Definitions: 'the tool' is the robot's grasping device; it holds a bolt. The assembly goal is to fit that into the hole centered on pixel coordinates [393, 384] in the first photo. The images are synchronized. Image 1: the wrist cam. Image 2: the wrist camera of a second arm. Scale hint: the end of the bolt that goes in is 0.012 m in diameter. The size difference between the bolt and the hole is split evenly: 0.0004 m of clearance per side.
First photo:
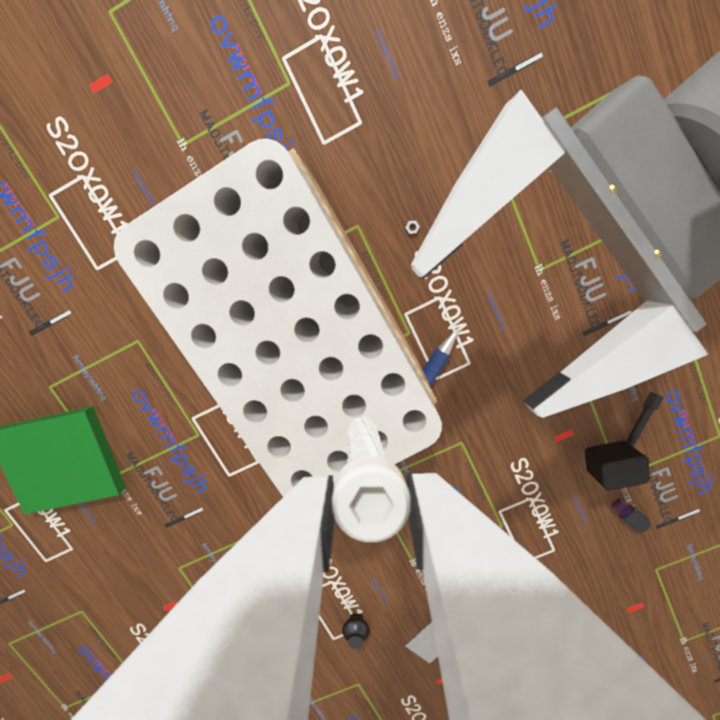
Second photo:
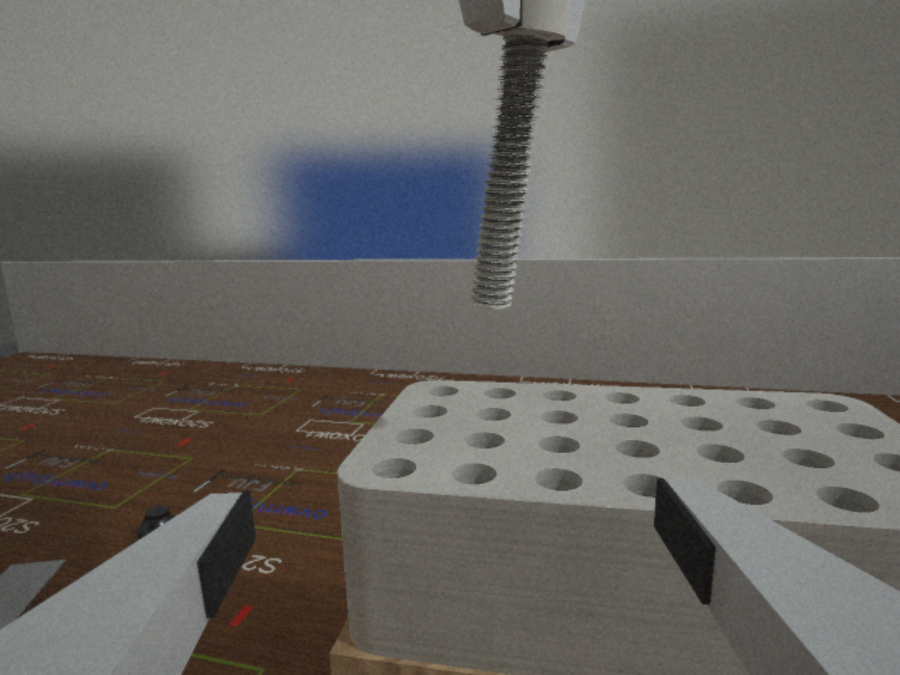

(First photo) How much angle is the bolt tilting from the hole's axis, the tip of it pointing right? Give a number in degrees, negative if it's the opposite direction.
-2.6

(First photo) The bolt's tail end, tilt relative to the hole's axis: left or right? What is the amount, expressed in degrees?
2.6° right

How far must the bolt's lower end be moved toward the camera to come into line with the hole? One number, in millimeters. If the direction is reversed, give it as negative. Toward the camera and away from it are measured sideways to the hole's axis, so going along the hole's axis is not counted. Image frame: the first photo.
3

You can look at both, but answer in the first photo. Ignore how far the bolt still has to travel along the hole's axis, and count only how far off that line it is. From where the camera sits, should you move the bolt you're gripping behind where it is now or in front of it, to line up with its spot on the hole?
In front

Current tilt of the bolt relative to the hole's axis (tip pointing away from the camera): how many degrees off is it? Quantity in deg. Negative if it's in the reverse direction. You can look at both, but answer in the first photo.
10.7

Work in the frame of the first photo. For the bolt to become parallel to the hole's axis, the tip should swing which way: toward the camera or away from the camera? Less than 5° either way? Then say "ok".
Toward
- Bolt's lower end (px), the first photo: (362, 430)
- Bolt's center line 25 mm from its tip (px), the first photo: (364, 446)
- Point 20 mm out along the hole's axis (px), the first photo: (396, 397)
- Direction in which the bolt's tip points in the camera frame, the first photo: [-0.02, -0.07, 1.00]
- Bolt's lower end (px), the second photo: (490, 303)
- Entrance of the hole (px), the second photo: (473, 473)
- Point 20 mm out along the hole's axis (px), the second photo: (472, 405)
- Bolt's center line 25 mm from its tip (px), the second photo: (502, 215)
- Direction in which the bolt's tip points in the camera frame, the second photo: [-0.09, 0.93, 0.36]
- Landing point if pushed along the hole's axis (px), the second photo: (492, 450)
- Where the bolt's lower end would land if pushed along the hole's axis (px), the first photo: (362, 394)

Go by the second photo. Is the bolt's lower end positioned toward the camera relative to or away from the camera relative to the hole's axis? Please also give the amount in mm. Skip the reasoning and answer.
15 mm away

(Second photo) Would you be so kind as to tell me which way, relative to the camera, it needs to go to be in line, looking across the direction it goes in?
Toward the camera
